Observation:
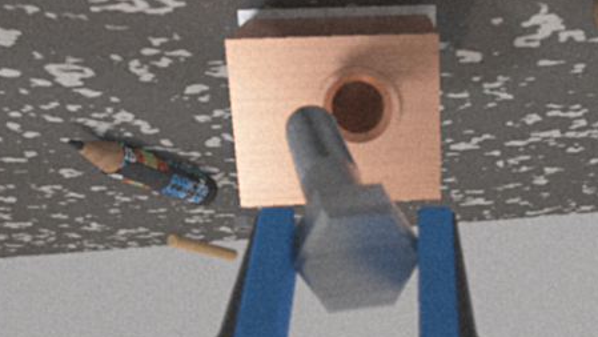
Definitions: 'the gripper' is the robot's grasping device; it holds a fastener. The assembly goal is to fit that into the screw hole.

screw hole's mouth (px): [357, 109]
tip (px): [310, 128]
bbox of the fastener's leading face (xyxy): [284, 104, 335, 153]
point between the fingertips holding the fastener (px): [357, 233]
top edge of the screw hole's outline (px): [357, 81]
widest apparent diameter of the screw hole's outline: 54 px
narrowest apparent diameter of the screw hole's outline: 53 px
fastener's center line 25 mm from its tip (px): [325, 168]
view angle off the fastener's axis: 20°
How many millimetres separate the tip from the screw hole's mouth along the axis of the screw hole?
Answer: Can't tell exactly when looking along the axis: roughly 17 to 40 mm. A look from the side would help.
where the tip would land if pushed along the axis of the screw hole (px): [315, 109]
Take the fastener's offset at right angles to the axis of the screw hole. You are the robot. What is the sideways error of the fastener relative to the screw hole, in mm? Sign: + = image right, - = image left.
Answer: -10.4 mm
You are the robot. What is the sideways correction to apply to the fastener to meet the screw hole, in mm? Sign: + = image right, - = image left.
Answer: +10.4 mm
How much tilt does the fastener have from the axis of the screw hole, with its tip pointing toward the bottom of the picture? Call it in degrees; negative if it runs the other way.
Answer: -5
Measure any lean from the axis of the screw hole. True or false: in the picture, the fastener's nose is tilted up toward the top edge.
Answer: True
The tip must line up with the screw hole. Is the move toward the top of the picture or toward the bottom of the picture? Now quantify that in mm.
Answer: 0.1 mm down
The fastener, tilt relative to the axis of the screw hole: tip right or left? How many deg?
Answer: 10° left
